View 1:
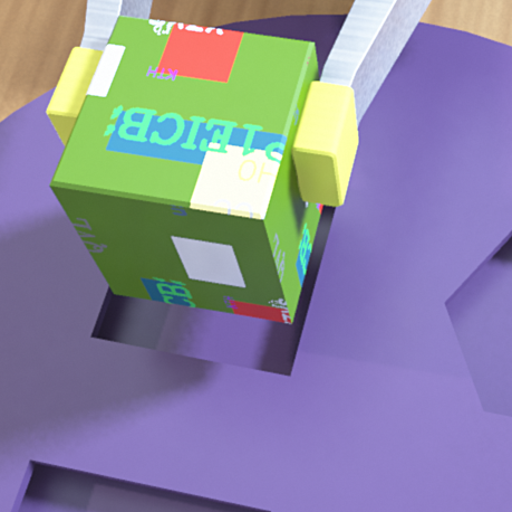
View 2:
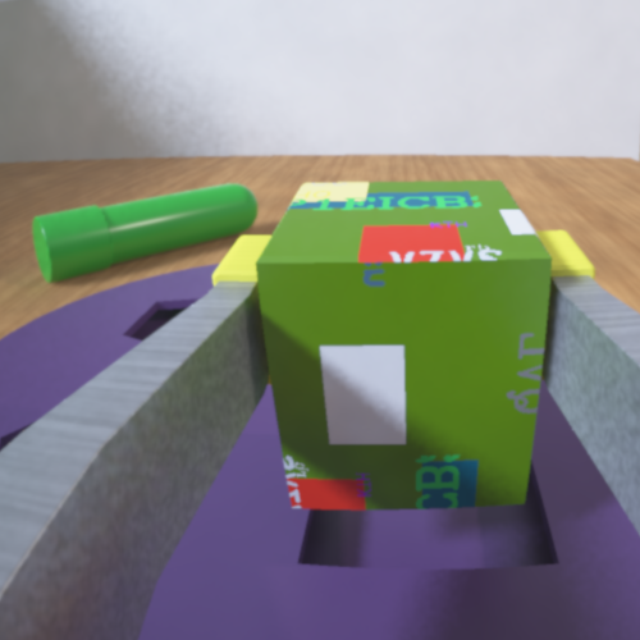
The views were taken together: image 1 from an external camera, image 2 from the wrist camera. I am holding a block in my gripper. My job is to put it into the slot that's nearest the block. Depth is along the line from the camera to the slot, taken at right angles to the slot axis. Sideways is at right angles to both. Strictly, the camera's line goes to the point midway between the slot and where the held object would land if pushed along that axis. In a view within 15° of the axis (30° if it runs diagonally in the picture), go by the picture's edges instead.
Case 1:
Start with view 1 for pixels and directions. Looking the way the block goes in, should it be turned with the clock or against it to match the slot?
With it
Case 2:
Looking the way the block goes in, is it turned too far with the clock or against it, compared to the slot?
Against it
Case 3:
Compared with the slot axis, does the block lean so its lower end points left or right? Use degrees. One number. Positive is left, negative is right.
3
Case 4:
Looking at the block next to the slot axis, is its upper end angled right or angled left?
right
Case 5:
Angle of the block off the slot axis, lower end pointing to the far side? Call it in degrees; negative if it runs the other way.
-2
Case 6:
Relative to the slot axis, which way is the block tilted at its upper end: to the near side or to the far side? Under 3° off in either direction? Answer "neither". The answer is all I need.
neither
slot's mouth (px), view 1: (219, 261)
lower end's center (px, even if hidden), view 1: (227, 230)
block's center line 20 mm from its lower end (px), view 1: (211, 182)
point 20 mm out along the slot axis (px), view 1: (199, 223)
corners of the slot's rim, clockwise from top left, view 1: (154, 157), (340, 189), (290, 376), (90, 337)
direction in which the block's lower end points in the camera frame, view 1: [0.01, 0.49, 0.87]
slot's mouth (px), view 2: (427, 487)
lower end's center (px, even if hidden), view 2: (407, 440)
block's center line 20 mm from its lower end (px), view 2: (405, 352)
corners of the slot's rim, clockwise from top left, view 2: (329, 423), (521, 424), (559, 563), (297, 563)
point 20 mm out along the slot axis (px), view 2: (429, 408)
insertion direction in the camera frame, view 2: [-0.01, 0.97, 0.24]
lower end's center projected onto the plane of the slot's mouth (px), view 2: (406, 494)
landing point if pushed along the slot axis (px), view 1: (239, 256)
